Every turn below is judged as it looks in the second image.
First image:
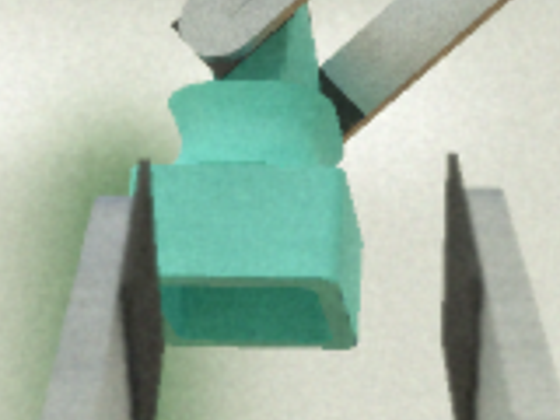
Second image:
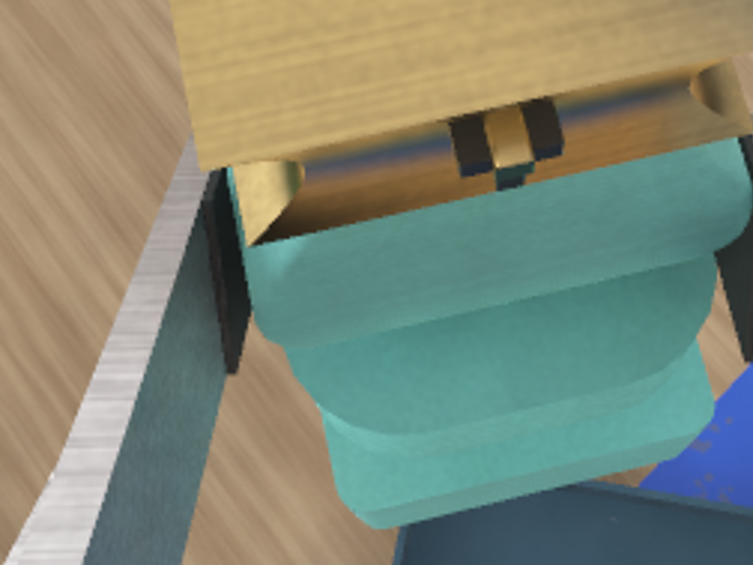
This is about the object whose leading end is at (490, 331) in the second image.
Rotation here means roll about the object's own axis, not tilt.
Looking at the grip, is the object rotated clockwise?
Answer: no
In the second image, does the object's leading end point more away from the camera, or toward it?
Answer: away
